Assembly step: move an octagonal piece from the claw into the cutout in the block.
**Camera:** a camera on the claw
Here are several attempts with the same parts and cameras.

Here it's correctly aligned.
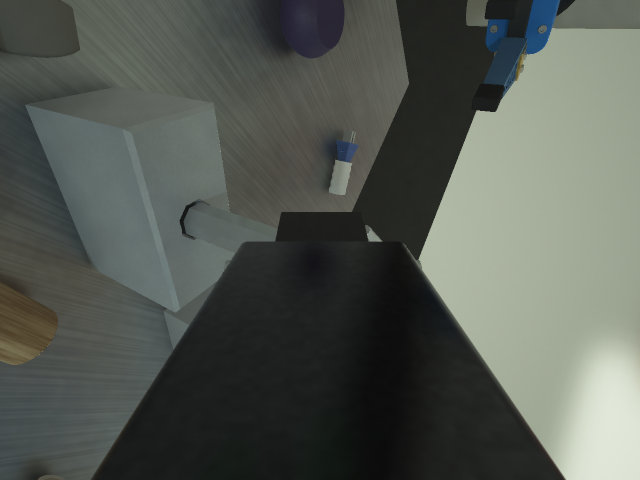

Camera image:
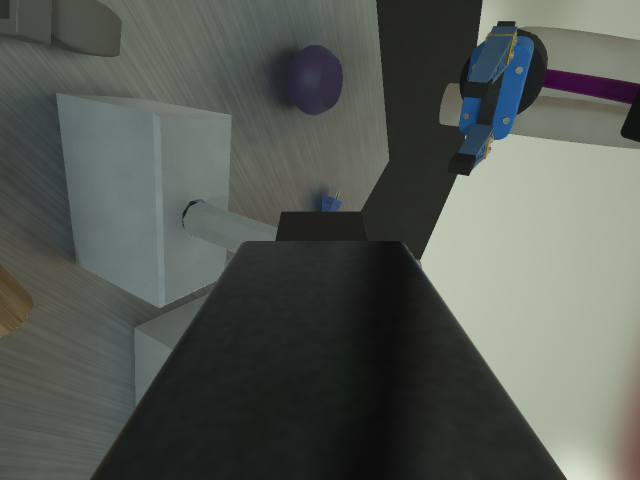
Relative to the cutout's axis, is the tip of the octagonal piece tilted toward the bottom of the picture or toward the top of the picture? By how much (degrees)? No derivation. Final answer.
up, 1°
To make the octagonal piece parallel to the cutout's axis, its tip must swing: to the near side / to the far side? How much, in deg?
0°
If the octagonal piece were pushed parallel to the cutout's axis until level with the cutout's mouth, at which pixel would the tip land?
x=187, y=215
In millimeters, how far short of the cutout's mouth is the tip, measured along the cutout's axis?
4 mm

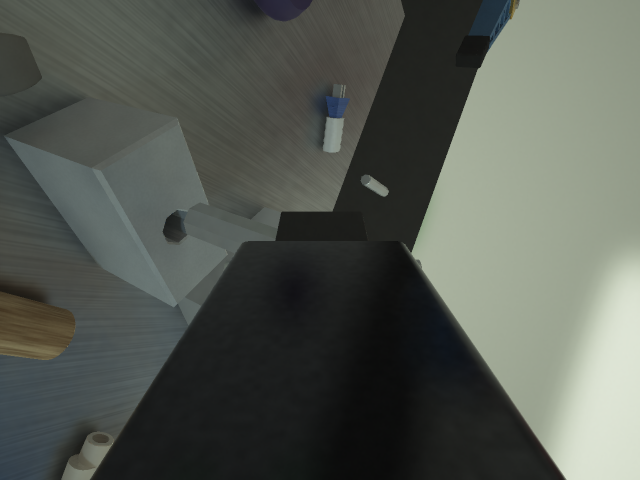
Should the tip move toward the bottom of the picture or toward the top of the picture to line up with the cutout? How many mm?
down, 5 mm
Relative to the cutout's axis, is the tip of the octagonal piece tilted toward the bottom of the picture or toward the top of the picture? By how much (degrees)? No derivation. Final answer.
down, 1°
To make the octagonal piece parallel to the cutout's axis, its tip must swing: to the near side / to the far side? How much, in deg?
near side, 1°
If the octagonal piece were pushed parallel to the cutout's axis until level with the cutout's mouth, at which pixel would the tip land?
x=171, y=209
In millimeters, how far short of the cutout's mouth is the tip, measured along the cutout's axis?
12 mm

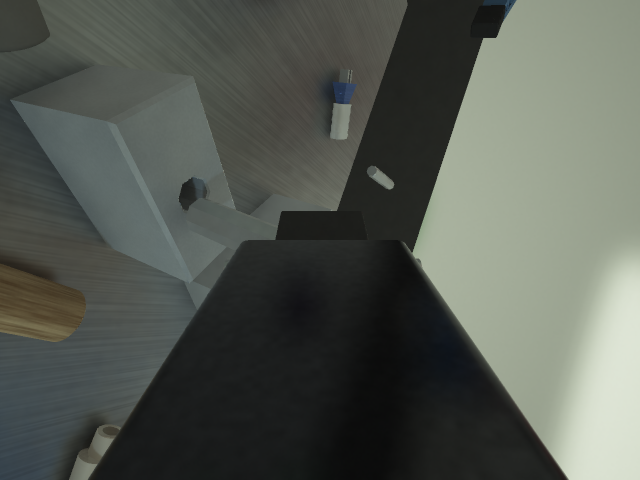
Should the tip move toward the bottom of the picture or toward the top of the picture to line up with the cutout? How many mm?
up, 5 mm
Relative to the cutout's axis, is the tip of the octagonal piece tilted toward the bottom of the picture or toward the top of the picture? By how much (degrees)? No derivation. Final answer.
up, 3°
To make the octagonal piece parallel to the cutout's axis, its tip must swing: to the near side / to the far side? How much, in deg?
near side, 1°
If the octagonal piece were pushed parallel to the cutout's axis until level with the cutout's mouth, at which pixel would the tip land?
x=187, y=210
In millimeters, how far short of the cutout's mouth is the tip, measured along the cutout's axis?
5 mm

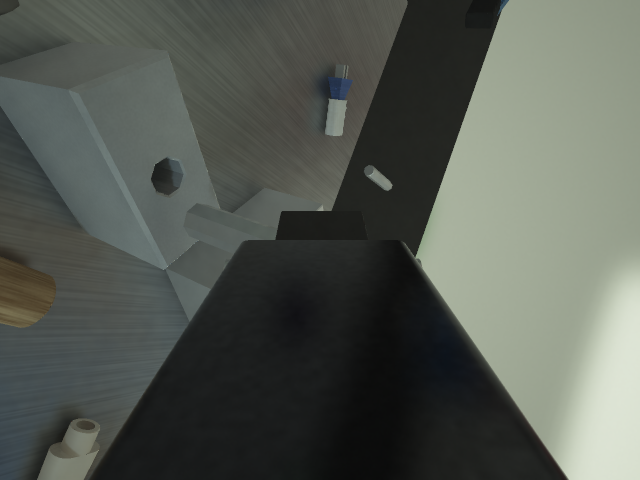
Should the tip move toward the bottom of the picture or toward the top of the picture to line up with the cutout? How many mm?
up, 10 mm
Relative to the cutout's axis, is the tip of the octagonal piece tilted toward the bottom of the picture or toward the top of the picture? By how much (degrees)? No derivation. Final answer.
0°
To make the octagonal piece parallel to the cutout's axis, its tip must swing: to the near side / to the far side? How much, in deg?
0°
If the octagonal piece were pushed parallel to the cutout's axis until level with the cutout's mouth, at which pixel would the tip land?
x=174, y=211
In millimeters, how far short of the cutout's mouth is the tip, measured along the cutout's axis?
11 mm

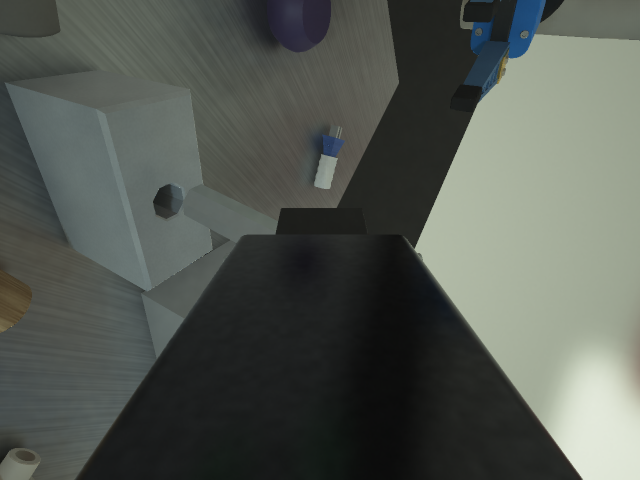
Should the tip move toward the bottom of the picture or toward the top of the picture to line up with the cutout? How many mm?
down, 3 mm
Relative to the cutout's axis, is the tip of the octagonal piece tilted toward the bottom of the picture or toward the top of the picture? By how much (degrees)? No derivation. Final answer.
up, 5°
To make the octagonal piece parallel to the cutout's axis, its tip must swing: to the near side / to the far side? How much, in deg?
far side, 3°
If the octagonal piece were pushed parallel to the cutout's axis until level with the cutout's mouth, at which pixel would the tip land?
x=168, y=190
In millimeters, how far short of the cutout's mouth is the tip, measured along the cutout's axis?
12 mm
